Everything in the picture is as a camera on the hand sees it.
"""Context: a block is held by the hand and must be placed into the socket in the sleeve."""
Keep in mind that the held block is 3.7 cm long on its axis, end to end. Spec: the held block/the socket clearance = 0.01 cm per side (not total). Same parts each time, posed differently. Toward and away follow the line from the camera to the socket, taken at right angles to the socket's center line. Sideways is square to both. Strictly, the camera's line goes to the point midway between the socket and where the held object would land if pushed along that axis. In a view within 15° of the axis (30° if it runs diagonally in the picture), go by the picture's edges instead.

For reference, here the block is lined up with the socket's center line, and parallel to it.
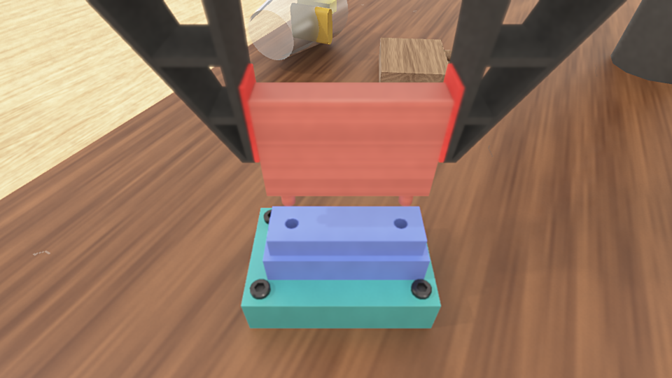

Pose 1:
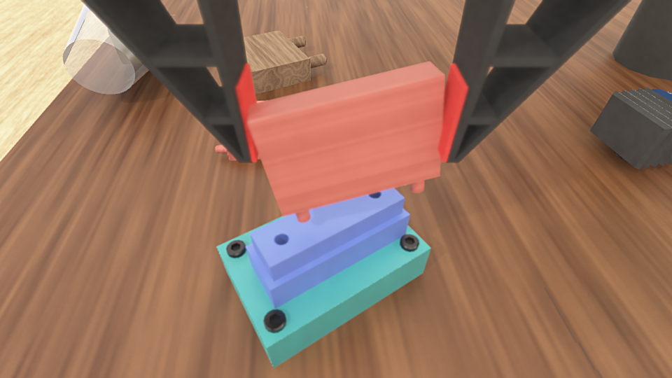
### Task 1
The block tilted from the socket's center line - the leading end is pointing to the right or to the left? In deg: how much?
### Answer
Right, 9 degrees
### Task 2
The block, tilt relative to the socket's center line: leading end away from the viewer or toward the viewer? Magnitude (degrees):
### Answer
Toward, 2 degrees
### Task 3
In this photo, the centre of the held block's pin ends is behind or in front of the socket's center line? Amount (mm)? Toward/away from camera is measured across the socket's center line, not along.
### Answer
In front, 2 mm
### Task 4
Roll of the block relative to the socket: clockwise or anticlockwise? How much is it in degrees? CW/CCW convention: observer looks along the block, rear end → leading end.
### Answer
Clockwise, 21 degrees
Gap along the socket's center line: 7 mm

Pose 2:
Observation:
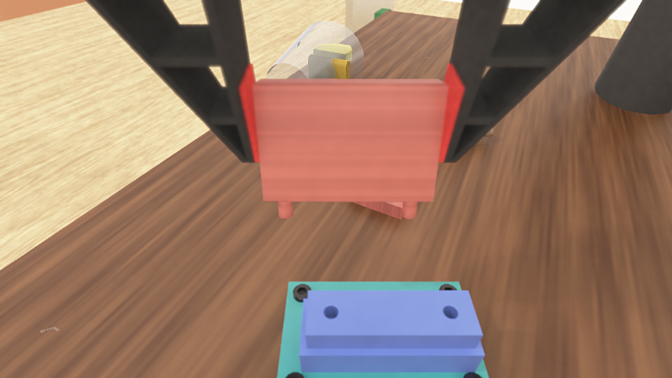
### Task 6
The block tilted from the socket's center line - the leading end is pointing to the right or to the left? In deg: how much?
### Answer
Right, 2 degrees
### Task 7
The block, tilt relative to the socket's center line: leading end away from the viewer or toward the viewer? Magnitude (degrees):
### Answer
Toward, 15 degrees
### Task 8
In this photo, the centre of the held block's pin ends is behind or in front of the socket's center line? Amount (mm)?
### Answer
Behind, 14 mm
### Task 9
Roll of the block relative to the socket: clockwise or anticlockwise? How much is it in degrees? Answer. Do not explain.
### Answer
0 degrees
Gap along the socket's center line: 23 mm

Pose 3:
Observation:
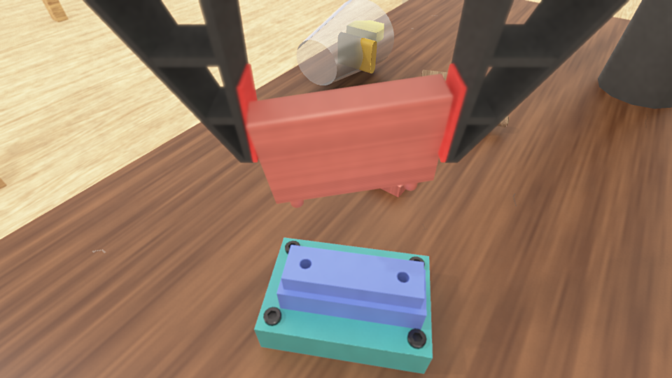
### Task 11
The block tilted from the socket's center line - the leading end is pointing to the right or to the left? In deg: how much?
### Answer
Right, 4 degrees
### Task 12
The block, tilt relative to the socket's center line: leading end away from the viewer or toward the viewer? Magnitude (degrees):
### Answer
Away, 9 degrees
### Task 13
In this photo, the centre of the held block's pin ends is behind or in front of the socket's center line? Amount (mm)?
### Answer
Behind, 7 mm
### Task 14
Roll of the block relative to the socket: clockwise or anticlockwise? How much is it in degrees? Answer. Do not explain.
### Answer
Anticlockwise, 16 degrees
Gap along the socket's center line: 31 mm

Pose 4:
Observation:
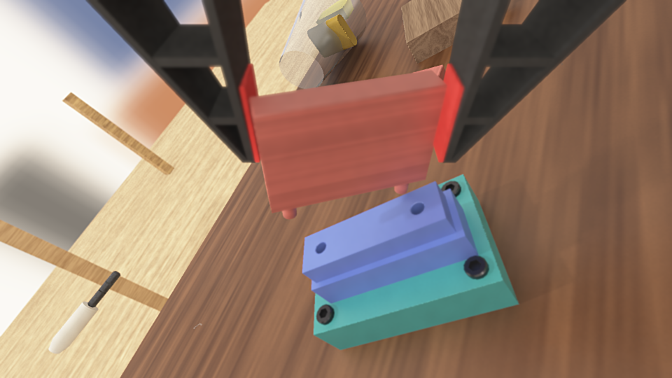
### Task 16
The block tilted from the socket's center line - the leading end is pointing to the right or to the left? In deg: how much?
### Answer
Left, 29 degrees
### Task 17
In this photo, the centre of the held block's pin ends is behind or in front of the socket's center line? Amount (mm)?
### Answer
Behind, 3 mm
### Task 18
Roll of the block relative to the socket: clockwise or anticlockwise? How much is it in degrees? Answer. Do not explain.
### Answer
Anticlockwise, 17 degrees
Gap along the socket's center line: 10 mm

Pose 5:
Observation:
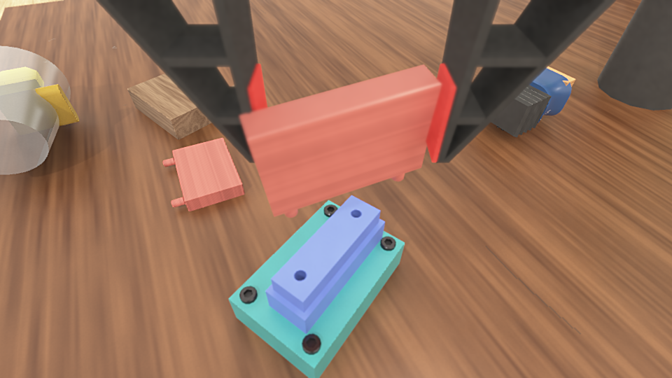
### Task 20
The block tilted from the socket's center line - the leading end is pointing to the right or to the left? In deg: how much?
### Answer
Right, 3 degrees
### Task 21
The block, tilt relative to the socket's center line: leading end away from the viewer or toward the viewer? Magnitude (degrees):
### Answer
Away, 8 degrees
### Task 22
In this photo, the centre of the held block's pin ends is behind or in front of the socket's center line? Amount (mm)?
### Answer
In front, 3 mm
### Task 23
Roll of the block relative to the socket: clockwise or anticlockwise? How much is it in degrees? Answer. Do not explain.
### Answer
Clockwise, 33 degrees
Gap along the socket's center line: 30 mm

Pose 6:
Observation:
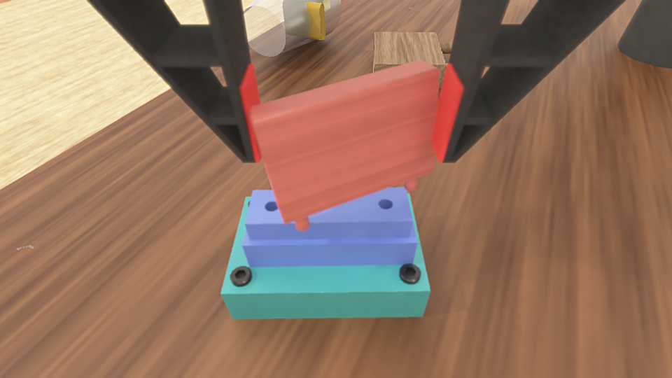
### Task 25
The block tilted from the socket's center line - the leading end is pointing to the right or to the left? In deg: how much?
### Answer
Right, 6 degrees
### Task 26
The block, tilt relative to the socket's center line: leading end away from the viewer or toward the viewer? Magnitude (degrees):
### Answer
Toward, 5 degrees
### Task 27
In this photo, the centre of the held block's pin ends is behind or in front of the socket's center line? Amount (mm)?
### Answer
In front, 3 mm
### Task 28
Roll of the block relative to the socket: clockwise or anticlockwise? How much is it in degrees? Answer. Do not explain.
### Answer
Anticlockwise, 21 degrees
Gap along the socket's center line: 2 mm
